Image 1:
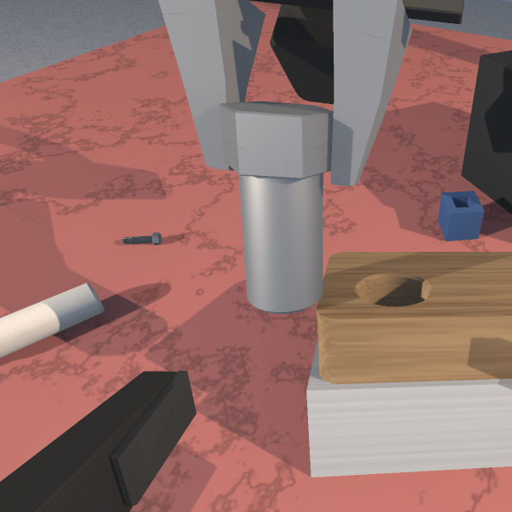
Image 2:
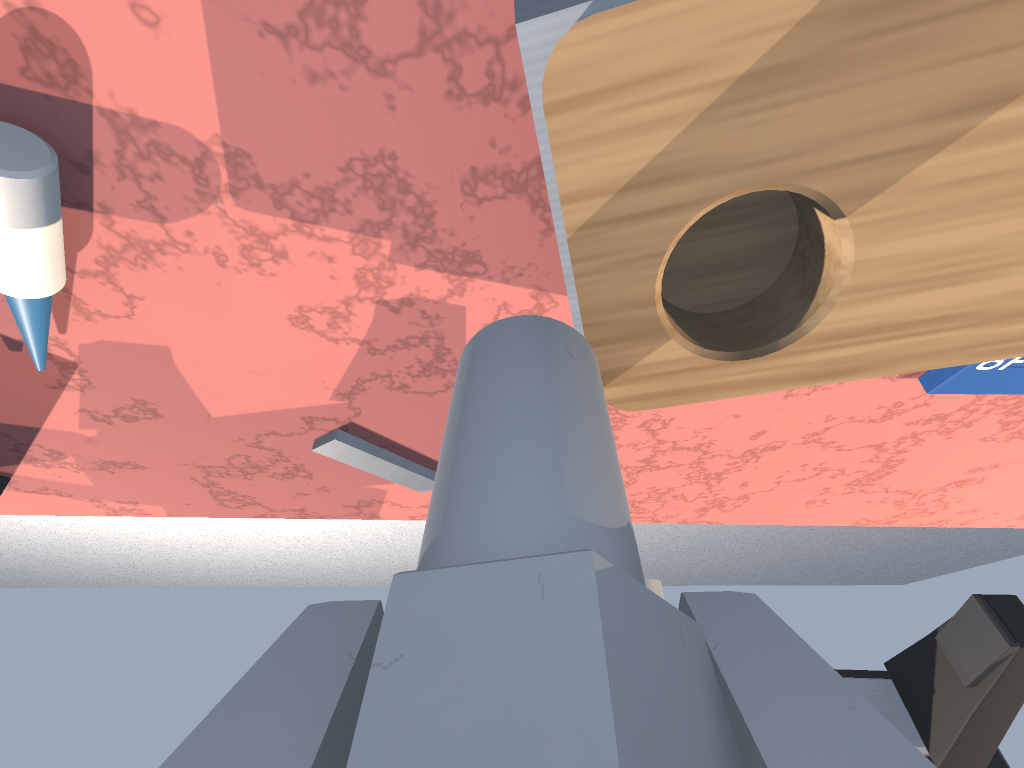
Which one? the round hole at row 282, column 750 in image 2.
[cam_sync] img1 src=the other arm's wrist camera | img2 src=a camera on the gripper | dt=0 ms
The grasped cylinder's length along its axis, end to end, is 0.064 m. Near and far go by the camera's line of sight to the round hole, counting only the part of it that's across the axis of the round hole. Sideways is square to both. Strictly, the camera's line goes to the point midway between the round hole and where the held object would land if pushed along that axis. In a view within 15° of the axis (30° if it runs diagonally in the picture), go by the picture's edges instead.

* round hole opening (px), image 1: [394, 288]
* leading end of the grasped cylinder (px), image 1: [286, 297]
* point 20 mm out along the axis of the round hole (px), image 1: [395, 238]
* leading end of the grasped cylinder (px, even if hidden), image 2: [527, 370]
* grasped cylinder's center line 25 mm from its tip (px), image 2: [528, 475]
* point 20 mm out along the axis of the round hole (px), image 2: [807, 346]
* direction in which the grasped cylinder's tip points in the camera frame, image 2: [0.02, -0.61, 0.79]
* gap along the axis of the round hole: 1 mm
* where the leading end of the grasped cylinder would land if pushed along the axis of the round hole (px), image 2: [528, 367]
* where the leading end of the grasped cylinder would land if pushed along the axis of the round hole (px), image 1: [286, 300]
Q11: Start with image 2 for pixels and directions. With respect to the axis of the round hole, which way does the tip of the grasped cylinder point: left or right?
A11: left
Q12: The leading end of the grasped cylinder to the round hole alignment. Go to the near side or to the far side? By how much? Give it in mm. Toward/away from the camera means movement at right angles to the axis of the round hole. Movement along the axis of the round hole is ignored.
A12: 4 mm to the near side
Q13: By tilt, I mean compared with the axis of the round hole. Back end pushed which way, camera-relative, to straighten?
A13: Toward the camera.
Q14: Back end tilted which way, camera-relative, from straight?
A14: Away from the camera.
